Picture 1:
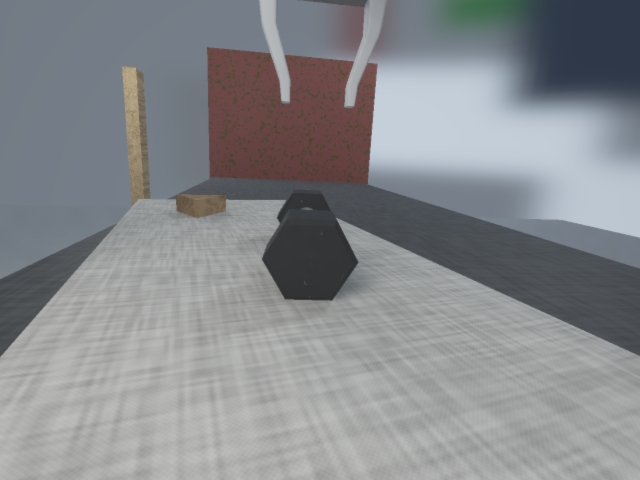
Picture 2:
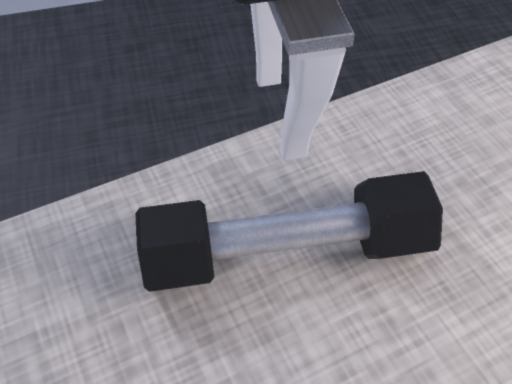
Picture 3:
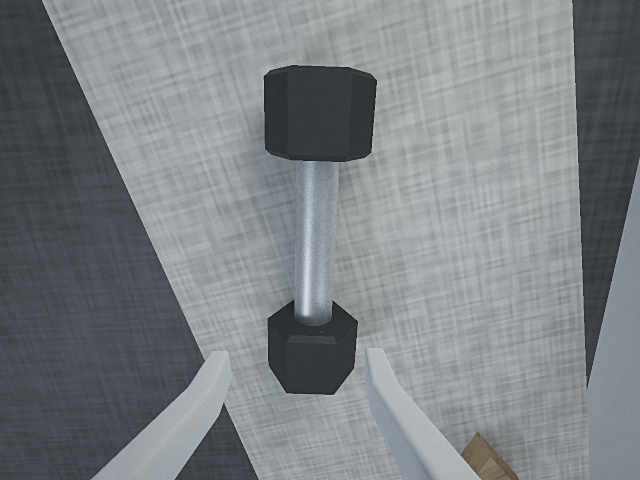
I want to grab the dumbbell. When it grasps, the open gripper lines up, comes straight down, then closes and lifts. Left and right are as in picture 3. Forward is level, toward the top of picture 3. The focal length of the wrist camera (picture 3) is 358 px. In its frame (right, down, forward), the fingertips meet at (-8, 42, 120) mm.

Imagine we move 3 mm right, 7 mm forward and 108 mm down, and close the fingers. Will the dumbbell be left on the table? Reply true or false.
false

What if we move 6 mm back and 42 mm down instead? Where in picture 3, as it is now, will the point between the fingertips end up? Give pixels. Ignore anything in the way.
(304, 313)

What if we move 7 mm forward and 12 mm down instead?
(299, 327)
